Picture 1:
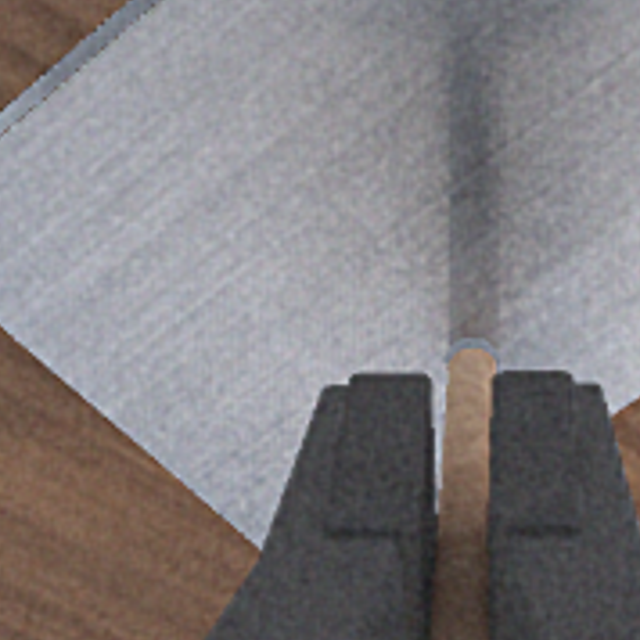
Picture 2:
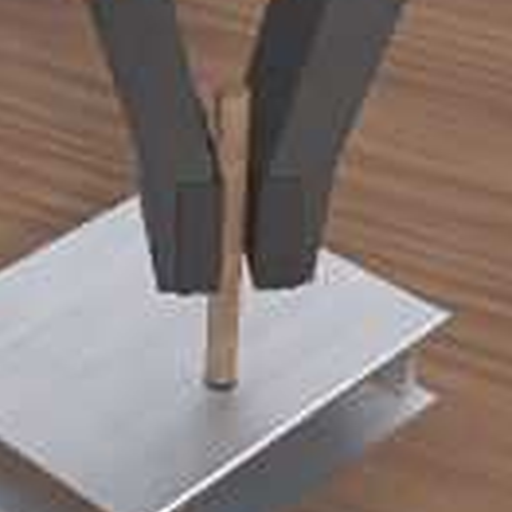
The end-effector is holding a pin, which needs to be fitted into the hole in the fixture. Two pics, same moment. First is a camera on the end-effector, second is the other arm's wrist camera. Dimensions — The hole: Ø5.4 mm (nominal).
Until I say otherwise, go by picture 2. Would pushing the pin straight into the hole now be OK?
Yes. It's lined up and straight, so push it straight in.
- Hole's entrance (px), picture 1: (471, 360)
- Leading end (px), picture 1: (472, 368)
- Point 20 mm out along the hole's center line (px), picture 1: (466, 489)
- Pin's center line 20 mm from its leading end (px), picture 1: (466, 500)
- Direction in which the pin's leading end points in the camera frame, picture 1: [-0.02, -0.43, 0.90]
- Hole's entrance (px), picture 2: (219, 381)
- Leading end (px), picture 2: (220, 373)
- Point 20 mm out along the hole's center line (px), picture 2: (224, 275)
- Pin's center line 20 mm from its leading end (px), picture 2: (225, 268)
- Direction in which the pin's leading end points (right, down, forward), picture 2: [0.00, 0.78, 0.62]
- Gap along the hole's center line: 1.4 mm
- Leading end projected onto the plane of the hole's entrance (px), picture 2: (220, 381)
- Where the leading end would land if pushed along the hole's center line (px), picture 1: (472, 360)
